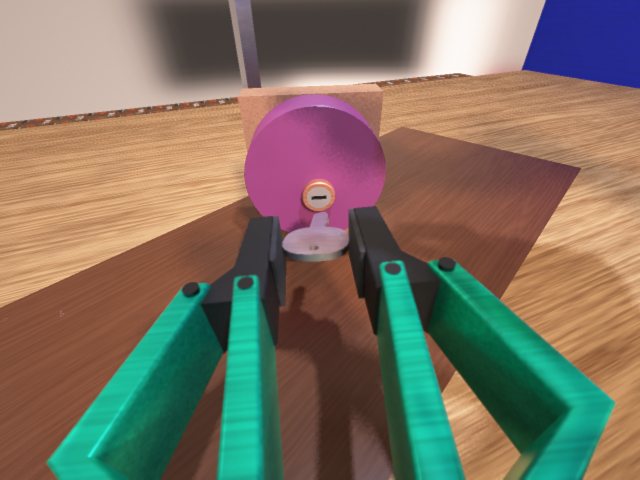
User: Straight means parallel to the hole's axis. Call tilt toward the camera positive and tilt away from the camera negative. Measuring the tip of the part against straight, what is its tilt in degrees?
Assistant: -14°
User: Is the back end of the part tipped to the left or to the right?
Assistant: left
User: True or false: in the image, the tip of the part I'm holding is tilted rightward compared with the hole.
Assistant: True
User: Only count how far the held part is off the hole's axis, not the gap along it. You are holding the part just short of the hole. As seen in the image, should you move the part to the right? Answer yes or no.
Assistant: No
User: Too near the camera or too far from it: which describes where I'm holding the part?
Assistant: Too near the camera.
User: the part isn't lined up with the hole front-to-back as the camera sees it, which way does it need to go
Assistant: back, away from the camera
